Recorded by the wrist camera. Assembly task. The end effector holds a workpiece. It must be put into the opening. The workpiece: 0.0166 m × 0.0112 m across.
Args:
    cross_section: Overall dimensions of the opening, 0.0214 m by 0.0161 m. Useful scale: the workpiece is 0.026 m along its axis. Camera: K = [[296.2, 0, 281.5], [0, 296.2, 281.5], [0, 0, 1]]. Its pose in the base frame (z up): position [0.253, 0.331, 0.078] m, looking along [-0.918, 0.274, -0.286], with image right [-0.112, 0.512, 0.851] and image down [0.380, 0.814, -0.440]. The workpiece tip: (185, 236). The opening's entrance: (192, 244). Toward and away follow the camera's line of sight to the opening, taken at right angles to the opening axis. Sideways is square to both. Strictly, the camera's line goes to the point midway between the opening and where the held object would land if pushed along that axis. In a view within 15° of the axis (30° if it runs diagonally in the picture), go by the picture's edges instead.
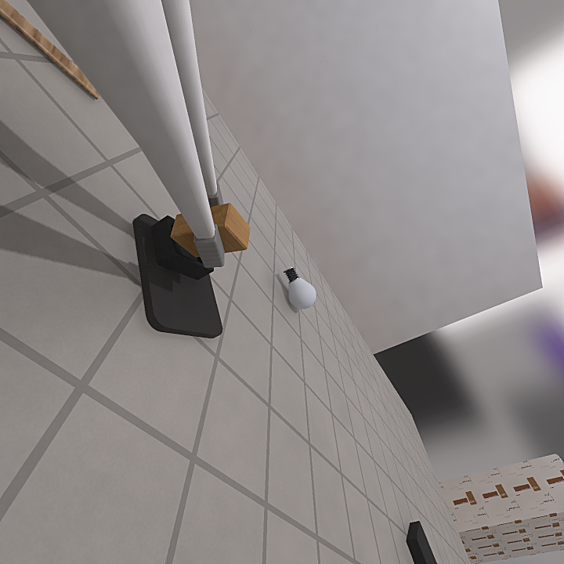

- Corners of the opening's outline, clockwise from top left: (171, 219), (204, 238), (211, 266), (177, 250)
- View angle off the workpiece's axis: 51.7°
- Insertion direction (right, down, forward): [-0.85, 0.44, 0.29]
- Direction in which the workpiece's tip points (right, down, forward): [-0.92, 0.09, 0.37]
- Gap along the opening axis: 3.8 mm
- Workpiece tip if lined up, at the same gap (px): (198, 240)
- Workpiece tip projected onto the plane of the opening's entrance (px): (179, 241)
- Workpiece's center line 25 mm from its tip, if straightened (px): (234, 205)
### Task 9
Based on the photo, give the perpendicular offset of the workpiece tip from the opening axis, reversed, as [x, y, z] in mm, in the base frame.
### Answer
[-8.0, 4.0, 0.0]
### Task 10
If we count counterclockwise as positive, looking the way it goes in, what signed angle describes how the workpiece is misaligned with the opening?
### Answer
-10.2°
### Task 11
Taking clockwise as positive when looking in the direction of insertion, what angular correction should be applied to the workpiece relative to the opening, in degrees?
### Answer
-10.2°
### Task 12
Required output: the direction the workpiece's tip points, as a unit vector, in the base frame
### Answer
[-0.20, -0.30, -0.93]
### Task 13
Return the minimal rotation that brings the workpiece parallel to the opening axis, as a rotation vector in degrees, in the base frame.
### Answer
[17, -12, 0]
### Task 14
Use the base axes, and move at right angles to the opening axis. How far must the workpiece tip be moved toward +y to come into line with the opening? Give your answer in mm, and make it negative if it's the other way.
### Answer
4.0
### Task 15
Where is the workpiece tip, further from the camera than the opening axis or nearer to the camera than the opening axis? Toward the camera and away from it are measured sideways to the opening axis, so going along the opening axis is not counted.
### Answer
Nearer
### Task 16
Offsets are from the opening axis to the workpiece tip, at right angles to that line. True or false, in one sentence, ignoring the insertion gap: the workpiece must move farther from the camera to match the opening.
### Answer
True, it must move farther from the camera.
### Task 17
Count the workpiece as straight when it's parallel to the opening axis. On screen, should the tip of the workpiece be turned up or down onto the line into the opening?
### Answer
down
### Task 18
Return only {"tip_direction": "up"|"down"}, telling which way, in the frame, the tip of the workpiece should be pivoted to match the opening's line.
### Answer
{"tip_direction": "down"}
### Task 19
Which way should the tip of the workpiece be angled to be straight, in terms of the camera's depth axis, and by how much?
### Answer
Toward the camera, 12.3°
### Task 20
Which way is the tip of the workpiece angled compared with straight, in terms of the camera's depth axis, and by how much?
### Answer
Away from the camera, 12.3°
